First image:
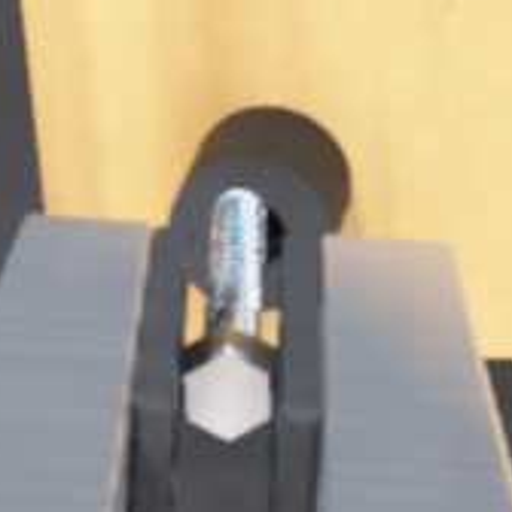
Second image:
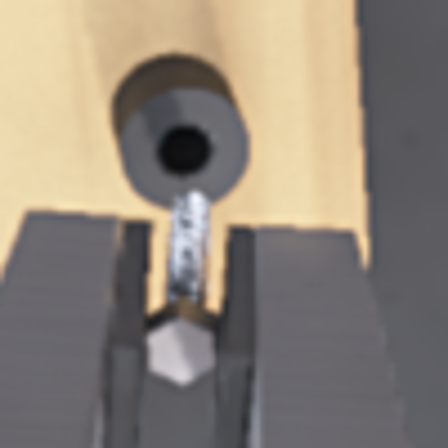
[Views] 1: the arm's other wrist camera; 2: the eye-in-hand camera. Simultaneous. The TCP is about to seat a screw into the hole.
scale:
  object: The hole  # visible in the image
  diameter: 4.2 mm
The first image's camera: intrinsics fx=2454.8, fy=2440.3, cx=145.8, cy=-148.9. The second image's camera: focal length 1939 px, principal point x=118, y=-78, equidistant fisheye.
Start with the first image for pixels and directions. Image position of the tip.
x=239, y=213
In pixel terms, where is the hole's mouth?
x=249, y=236
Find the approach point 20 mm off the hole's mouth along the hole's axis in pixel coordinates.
x=183, y=401
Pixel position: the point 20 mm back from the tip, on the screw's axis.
x=228, y=379
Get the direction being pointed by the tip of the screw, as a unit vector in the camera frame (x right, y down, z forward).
[0.06, -0.27, 0.96]
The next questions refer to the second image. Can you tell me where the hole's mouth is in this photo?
x=185, y=151
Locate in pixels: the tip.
x=191, y=209
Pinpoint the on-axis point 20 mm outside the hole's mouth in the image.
x=222, y=265
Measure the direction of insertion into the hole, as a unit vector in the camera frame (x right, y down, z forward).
[-0.09, -0.26, 0.96]
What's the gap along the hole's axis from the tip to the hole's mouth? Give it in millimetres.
4 mm
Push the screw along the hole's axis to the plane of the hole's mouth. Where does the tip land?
x=185, y=190
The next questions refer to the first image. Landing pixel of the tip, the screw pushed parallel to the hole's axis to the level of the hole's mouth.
x=249, y=187
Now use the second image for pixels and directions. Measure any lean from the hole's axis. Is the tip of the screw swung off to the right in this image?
Yes.
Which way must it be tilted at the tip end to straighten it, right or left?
left
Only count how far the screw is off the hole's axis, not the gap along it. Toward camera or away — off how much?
3 mm away from the camera.
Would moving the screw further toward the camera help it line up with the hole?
Yes
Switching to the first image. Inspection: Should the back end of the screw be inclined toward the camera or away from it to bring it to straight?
The back end should be inclined 4° away from the camera.
